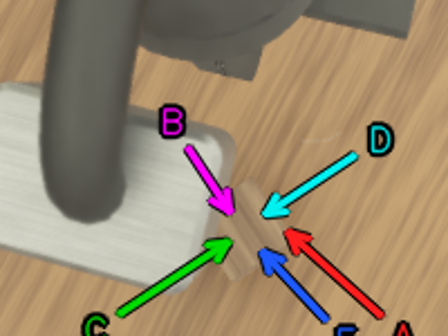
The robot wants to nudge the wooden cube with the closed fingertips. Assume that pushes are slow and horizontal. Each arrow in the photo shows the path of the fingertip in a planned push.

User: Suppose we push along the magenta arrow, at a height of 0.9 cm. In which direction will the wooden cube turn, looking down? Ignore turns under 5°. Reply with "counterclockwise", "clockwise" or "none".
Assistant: none
